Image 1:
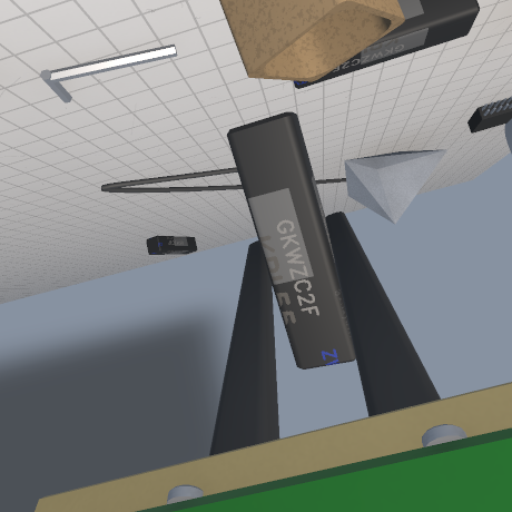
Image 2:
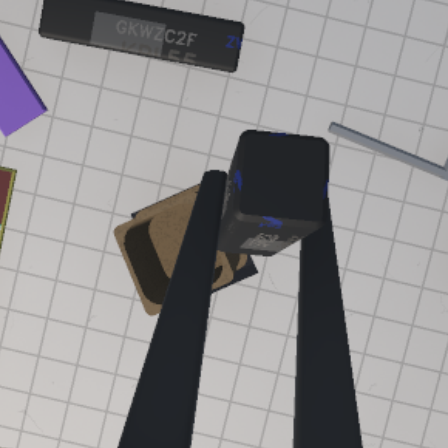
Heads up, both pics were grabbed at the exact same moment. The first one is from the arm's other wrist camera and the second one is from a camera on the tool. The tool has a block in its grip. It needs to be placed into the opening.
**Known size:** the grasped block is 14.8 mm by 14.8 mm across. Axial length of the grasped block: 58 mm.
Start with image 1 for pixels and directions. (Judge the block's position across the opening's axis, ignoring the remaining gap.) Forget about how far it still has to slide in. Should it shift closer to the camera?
Yes

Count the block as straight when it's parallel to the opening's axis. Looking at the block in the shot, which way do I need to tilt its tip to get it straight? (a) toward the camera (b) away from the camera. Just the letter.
b

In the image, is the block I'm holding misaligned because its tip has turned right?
Yes

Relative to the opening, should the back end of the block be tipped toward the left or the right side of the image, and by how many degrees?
Toward the right side, 6 degrees

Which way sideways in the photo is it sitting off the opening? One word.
left

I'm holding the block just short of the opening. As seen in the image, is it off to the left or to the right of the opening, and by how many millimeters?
To the left, 17.7 mm
